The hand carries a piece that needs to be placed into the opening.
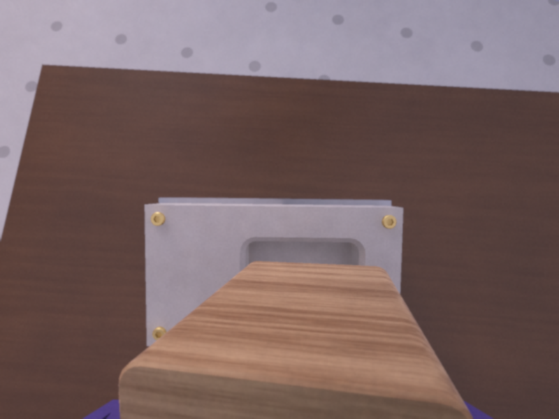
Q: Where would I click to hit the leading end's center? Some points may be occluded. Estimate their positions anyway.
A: (314, 306)
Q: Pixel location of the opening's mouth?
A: (302, 278)
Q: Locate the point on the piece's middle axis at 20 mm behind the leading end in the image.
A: (308, 336)
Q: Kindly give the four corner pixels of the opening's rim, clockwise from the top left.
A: (244, 241), (360, 243), (358, 314), (244, 312)
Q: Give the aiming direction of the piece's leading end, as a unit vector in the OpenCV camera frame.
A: [0.20, -0.06, 0.98]
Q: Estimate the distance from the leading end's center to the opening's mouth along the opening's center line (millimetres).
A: 24.0 mm
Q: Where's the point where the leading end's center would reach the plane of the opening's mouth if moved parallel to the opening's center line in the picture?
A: (307, 283)
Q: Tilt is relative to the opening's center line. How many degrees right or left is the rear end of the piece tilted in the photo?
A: 10° left.
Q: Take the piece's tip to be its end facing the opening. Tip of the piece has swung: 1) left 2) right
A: 2
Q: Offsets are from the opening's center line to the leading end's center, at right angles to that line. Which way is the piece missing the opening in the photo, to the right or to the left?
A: It's missing it to the right.
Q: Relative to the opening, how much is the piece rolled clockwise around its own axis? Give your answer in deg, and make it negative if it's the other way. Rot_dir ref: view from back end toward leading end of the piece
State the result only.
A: -1
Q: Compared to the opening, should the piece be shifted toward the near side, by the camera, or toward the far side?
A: Toward the near side, 2.6 mm.
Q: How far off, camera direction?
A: 2.6 mm too far from the camera.
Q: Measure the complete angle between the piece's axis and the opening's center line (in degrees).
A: 11°
